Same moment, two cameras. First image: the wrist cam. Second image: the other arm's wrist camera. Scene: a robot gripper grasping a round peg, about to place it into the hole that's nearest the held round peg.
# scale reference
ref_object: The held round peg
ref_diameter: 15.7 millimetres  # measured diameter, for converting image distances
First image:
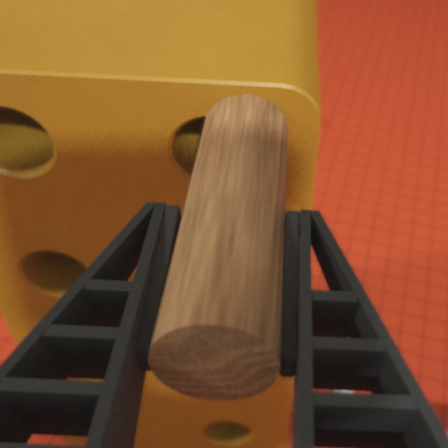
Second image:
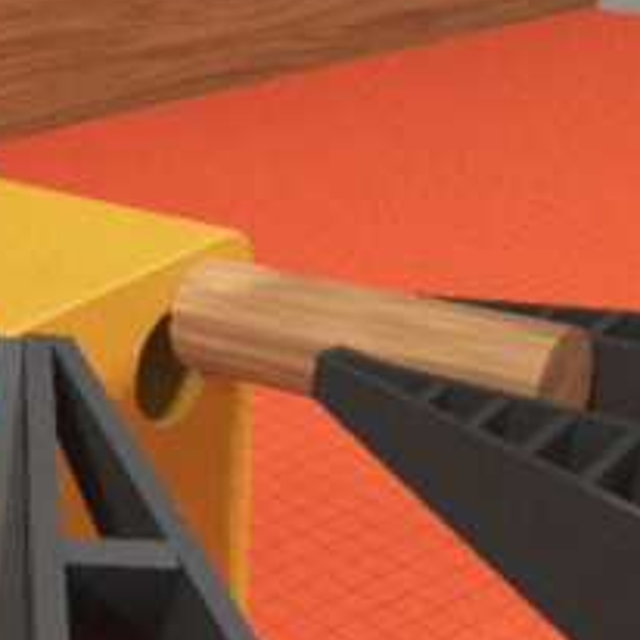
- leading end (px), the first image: (246, 131)
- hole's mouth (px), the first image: (213, 153)
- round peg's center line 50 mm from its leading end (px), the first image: (214, 363)
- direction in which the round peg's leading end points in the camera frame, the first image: [0.03, -0.64, 0.77]
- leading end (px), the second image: (203, 312)
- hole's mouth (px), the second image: (173, 367)
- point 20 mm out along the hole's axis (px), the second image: (299, 405)
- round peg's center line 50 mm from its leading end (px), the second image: (560, 392)
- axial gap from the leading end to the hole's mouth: 0.5 mm
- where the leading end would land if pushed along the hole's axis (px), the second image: (200, 312)
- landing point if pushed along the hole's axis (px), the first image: (246, 129)
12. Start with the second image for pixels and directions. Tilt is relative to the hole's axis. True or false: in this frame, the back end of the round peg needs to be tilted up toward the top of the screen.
False
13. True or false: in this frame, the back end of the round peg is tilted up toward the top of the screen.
True
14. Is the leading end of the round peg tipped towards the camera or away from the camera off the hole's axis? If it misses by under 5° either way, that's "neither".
neither
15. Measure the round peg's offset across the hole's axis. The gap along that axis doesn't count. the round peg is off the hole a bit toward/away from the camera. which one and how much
away, 2.9 mm
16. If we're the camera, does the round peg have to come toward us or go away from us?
toward us
